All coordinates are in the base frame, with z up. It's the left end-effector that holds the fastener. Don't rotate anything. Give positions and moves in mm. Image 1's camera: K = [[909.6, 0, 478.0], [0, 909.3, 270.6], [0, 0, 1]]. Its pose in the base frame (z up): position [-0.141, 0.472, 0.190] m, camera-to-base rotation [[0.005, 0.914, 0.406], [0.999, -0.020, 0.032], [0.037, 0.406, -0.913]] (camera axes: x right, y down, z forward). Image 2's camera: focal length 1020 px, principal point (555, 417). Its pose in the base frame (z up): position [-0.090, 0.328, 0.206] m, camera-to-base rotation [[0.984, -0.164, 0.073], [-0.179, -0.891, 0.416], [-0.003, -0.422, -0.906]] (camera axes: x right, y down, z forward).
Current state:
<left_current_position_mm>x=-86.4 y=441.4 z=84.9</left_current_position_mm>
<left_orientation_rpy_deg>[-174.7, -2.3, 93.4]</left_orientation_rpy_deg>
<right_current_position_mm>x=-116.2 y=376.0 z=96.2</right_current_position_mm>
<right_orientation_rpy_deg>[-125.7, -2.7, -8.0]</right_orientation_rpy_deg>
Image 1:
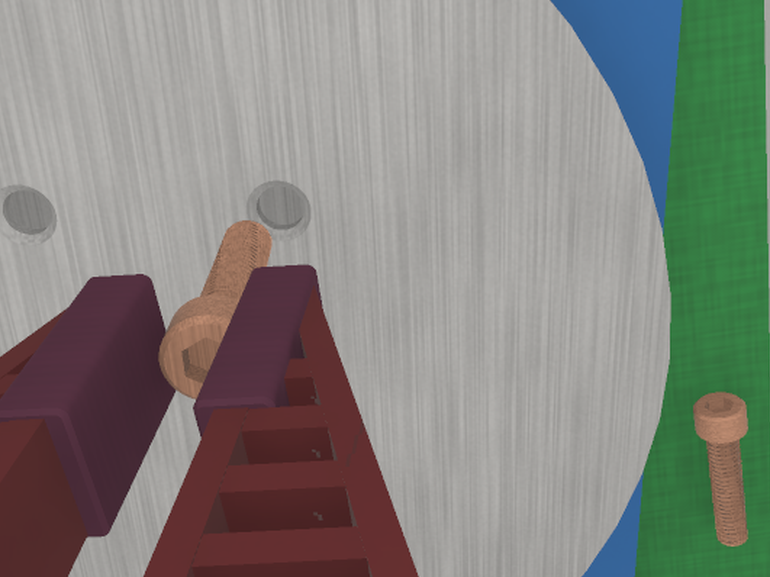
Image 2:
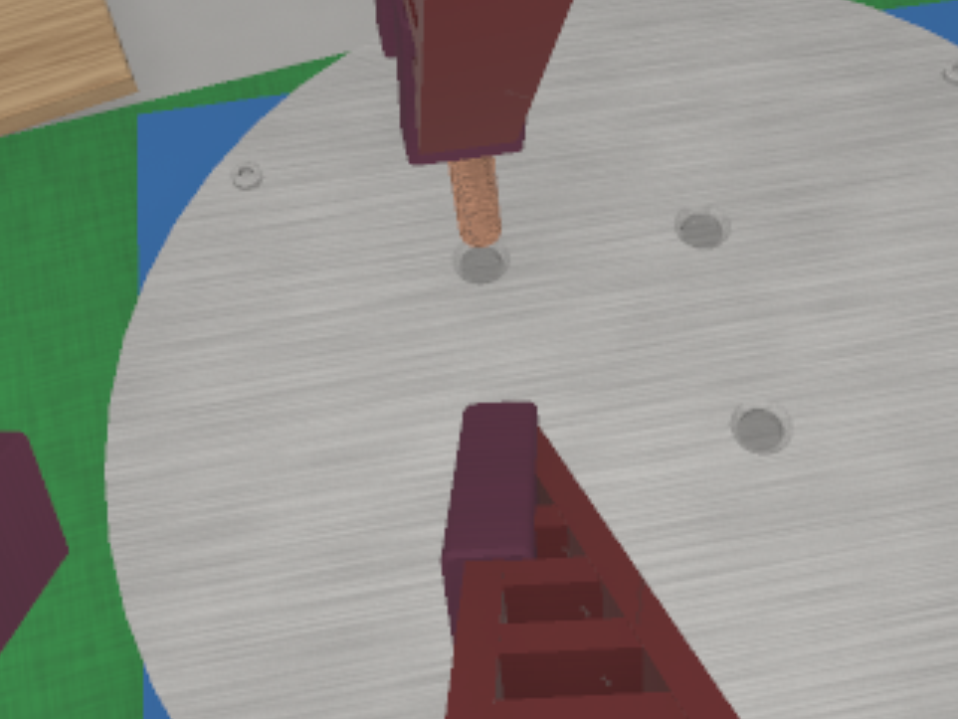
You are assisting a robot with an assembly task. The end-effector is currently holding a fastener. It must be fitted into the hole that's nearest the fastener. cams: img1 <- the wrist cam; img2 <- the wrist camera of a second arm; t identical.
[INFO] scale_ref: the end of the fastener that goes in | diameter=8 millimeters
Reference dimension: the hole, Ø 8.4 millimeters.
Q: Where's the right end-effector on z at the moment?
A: 96.2
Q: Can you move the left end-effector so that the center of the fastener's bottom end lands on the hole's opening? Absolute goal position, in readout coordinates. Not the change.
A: x=-86.8 y=444.3 z=71.7
